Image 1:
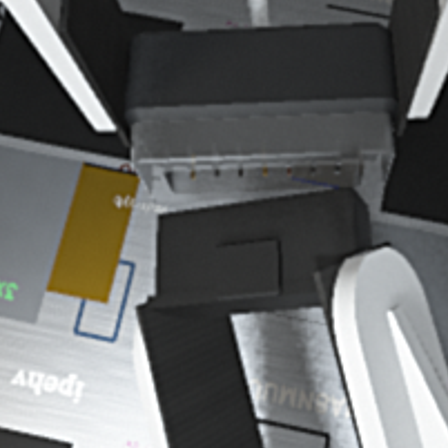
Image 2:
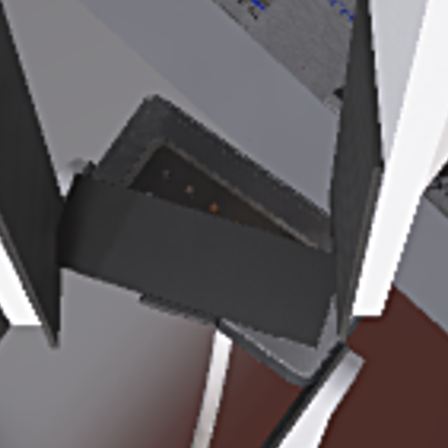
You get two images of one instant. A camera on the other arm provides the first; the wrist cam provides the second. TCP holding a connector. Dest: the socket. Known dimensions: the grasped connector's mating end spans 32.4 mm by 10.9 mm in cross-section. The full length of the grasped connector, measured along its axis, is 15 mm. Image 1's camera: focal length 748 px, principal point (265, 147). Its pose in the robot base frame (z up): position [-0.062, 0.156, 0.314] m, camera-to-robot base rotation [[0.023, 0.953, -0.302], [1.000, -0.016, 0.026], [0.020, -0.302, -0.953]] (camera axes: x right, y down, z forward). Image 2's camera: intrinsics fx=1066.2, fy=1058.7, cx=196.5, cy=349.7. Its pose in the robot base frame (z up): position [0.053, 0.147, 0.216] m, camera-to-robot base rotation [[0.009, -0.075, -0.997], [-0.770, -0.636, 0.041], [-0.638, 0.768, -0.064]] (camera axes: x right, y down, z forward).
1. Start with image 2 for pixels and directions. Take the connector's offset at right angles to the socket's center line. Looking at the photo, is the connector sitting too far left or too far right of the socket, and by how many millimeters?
Too far left, 3.7 mm
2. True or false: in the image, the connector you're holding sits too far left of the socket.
True
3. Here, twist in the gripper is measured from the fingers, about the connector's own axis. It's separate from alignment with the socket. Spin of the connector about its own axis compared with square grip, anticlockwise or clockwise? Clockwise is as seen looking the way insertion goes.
clockwise
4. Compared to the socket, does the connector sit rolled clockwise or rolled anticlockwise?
anticlockwise
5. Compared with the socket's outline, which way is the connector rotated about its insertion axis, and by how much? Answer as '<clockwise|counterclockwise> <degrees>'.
counterclockwise 18
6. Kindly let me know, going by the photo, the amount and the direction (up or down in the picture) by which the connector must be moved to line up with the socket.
Up, 5.6 mm
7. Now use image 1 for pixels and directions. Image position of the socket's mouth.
(264, 179)
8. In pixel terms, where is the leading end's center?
(262, 209)
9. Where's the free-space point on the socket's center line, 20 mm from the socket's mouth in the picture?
(267, 297)
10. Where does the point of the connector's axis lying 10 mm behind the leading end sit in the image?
(263, 272)
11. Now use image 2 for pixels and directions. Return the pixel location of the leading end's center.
(200, 270)
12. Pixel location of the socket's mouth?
(229, 234)
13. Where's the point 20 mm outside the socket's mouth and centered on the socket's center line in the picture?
(226, 215)
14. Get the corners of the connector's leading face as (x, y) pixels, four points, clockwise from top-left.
(97, 195), (329, 268), (304, 346), (72, 272)
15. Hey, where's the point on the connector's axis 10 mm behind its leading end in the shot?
(197, 263)
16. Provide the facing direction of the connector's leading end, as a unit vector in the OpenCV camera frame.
[0.05, 0.01, 1.00]
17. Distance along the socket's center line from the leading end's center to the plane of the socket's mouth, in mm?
7.5 mm
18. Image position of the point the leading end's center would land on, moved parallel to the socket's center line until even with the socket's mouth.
(202, 274)
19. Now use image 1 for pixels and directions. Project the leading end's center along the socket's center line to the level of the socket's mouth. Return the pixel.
(261, 165)
